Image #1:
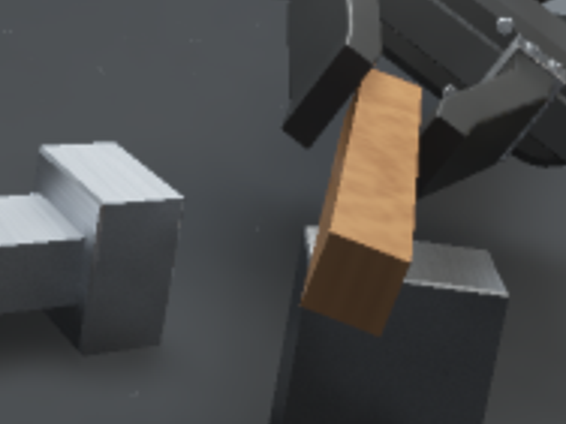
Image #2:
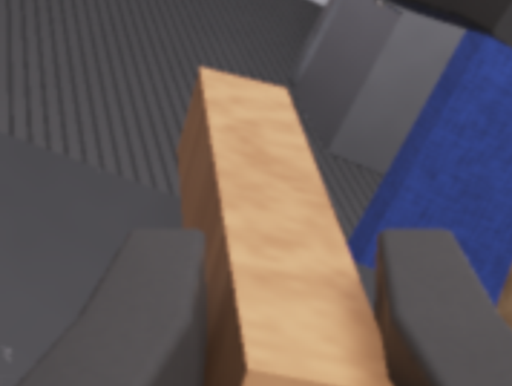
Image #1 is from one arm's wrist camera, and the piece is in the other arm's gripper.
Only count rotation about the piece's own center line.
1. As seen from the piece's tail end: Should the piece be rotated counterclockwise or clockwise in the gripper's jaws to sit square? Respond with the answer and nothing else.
Counterclockwise
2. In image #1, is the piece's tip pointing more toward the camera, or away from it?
Toward
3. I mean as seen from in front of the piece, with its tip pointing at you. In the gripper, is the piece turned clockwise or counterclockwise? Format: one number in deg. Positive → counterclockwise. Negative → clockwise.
16
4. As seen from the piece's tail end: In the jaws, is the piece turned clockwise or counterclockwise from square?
Clockwise
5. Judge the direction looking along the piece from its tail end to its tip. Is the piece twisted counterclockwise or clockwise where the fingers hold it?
Clockwise
